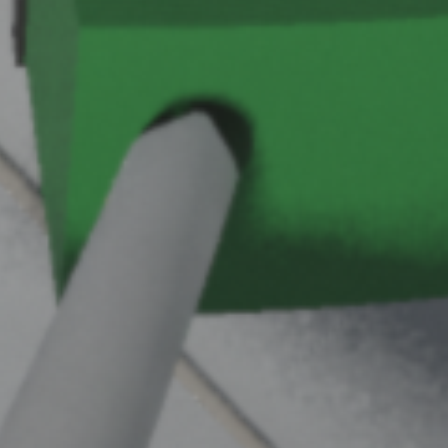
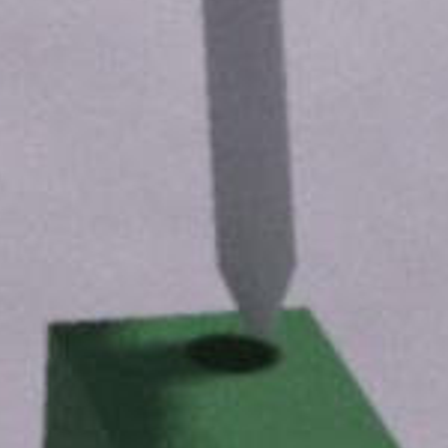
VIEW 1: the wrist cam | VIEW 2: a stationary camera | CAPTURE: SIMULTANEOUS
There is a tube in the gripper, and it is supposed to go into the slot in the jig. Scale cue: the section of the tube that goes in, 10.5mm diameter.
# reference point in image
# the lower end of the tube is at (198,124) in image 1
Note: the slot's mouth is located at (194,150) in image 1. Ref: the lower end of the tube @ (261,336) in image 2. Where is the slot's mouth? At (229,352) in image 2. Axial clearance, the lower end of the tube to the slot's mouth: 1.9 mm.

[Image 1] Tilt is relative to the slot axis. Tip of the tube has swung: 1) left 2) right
2
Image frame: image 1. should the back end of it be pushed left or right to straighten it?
right
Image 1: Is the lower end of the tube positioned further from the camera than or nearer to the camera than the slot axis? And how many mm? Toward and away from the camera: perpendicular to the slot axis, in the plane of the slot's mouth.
4 mm nearer
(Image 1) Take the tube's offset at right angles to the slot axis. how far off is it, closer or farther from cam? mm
closer, 4 mm
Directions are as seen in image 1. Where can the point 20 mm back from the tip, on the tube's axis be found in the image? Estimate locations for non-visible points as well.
(157,232)
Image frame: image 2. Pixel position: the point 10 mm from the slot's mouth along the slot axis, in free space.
(233,284)
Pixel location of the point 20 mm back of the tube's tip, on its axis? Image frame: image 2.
(252,185)
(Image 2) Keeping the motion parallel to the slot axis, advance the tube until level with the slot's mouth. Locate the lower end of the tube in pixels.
(260,350)
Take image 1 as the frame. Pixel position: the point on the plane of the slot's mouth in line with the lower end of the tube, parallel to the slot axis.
(195,114)
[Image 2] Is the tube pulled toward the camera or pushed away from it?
pushed
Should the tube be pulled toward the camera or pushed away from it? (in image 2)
pulled
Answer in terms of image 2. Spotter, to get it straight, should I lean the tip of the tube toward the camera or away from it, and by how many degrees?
Away from the camera, 18°
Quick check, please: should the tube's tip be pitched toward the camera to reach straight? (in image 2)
No
